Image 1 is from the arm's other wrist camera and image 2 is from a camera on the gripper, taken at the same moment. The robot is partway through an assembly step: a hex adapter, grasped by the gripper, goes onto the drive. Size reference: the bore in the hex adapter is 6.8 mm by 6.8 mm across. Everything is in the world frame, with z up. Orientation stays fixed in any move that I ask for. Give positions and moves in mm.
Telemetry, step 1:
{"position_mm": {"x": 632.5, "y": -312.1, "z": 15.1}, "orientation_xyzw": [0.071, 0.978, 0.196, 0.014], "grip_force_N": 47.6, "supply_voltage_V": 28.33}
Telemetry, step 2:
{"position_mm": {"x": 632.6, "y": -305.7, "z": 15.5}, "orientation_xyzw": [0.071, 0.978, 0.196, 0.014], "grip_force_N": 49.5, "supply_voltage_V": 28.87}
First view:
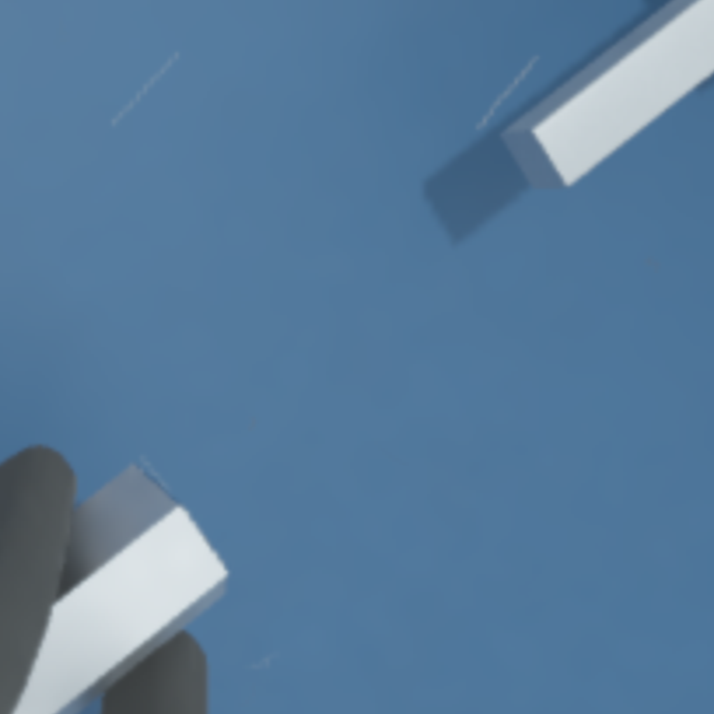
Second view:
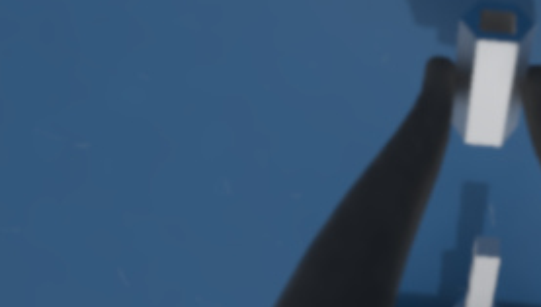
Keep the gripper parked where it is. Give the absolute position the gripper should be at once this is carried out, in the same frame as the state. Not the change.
{"x": 632.6, "y": -305.7, "z": 15.5}
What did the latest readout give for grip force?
49.5 N
